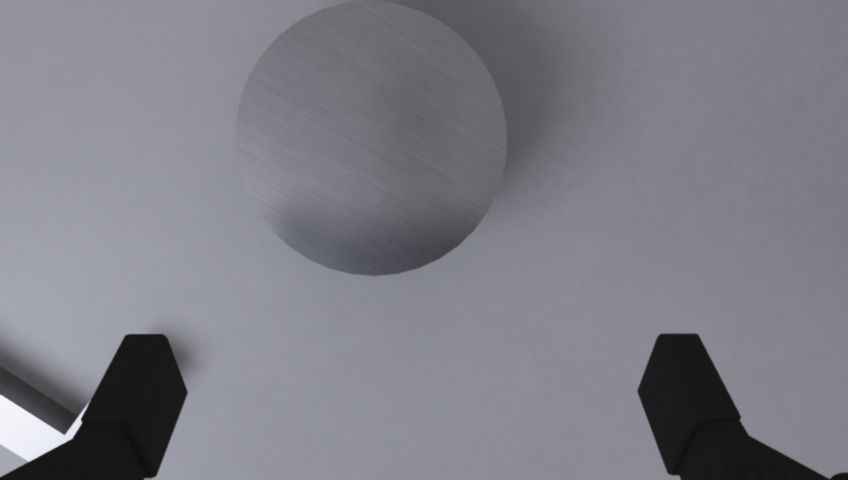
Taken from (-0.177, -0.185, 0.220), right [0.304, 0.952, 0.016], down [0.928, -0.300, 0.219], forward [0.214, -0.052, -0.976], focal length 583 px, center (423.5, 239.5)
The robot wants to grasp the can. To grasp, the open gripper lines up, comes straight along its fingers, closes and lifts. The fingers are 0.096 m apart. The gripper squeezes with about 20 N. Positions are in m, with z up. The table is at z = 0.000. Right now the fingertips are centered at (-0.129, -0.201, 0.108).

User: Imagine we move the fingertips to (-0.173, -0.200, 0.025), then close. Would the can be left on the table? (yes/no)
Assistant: no

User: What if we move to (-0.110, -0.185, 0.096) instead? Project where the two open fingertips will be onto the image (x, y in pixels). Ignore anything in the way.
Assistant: (294, 392) and (707, 391)

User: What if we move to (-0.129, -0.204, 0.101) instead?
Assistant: (174, 352) and (614, 351)
